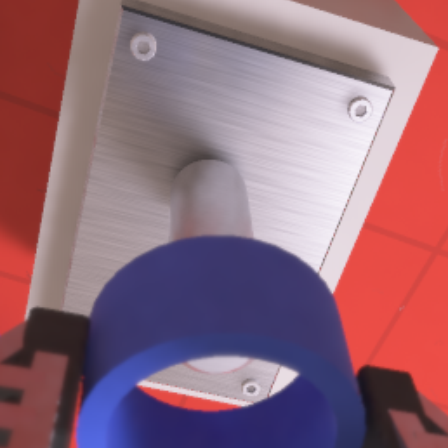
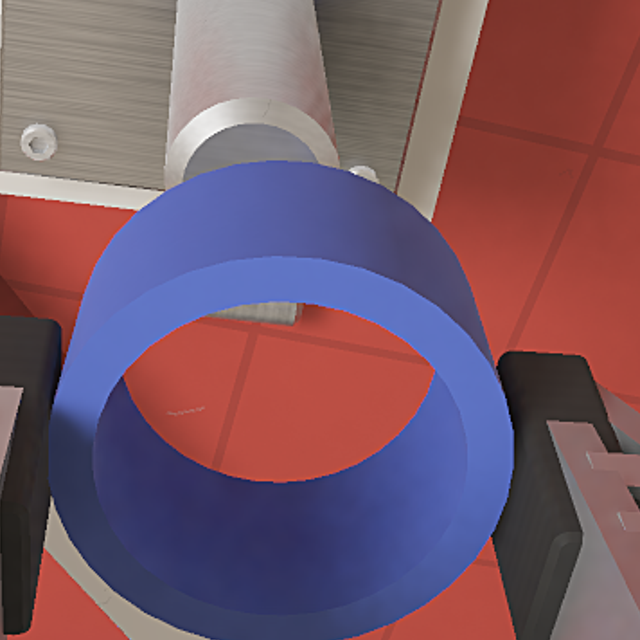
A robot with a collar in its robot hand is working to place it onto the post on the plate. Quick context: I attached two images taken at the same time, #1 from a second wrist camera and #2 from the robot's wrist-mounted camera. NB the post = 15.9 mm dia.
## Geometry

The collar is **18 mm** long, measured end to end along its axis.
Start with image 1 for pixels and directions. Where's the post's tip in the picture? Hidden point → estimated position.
(217, 339)

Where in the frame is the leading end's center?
(214, 340)

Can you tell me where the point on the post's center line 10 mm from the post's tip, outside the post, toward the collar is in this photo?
(219, 379)

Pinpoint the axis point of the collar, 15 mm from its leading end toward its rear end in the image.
(220, 421)

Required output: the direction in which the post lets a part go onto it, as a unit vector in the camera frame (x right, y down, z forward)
[-0.05, -0.60, 0.80]

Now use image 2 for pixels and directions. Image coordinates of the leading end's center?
(278, 349)

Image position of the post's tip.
(253, 189)

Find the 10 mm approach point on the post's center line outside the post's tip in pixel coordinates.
(255, 246)

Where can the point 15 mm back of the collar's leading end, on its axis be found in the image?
(280, 445)

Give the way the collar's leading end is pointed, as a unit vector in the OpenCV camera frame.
[-0.02, -0.51, 0.86]

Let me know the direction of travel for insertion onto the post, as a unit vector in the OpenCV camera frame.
[-0.05, -0.60, 0.80]

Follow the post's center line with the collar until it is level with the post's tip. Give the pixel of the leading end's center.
(273, 270)

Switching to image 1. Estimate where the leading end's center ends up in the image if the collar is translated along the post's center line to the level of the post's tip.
(212, 291)

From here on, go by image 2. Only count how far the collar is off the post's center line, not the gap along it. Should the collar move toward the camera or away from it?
toward

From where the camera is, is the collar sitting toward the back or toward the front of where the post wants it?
back

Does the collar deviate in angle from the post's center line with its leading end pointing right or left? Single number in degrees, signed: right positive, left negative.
1

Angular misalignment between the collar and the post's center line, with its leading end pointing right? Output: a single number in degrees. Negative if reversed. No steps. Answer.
1

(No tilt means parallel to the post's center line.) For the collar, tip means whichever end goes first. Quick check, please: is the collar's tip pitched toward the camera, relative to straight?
No

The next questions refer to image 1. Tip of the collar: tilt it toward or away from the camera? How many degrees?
Away, 7°

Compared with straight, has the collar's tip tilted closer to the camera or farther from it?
Closer to the camera.
